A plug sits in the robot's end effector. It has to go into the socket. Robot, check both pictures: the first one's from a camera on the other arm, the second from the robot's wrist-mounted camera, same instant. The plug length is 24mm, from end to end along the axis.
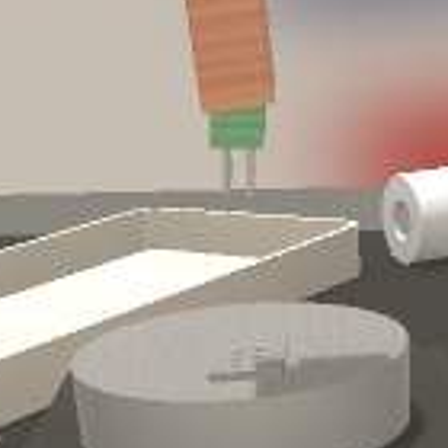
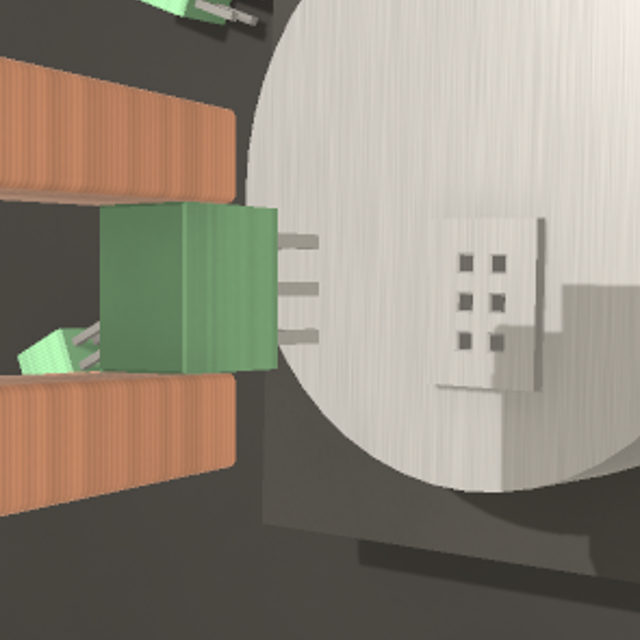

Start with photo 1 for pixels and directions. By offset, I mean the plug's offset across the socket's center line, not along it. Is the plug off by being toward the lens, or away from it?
Away from the lens, 1.5 mm.
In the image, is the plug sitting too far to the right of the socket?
Yes
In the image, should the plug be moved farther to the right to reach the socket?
No
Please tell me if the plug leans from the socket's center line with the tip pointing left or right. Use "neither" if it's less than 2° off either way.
Left
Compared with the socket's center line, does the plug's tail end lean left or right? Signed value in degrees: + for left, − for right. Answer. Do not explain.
-4
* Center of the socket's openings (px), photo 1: [248, 357]
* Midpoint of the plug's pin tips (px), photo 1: [238, 189]
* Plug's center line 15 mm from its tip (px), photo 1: [238, 116]
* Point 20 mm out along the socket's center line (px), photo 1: [240, 269]
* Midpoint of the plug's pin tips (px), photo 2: [294, 289]
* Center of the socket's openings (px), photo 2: [480, 303]
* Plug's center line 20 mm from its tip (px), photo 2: [169, 288]
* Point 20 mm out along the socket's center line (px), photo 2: [384, 303]
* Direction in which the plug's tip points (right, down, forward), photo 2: [0.53, 0.00, 0.85]
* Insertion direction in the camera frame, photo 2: [0.59, 0.00, 0.81]
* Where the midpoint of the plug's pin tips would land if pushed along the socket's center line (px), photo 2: [486, 290]
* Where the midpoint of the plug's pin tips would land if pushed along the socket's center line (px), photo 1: [252, 354]
